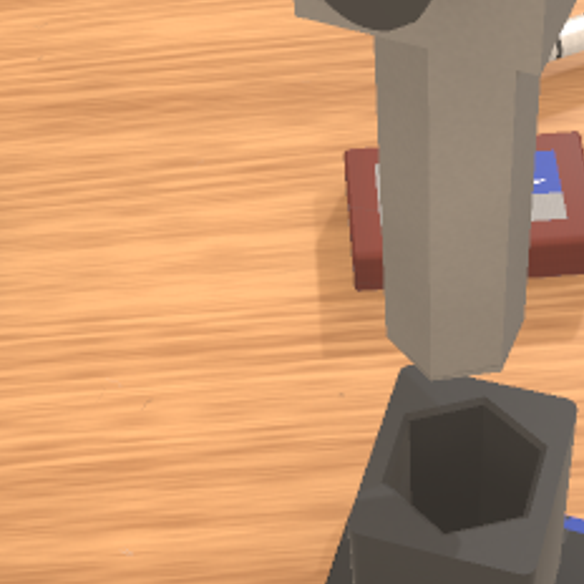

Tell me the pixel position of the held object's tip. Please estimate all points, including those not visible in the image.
[455, 331]
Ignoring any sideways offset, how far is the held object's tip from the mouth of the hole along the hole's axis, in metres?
0.0134 m
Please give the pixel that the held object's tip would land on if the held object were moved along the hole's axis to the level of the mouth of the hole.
[454, 396]
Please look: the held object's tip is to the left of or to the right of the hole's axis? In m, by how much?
0.0014 m left
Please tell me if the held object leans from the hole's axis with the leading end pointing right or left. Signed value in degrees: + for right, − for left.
0
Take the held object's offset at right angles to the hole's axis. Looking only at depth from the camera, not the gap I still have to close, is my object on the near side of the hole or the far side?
It's on the far side.
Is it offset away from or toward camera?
Away
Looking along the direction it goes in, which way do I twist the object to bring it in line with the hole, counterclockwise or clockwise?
Twist it 6° counterclockwise.
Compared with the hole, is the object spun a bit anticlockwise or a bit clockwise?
clockwise
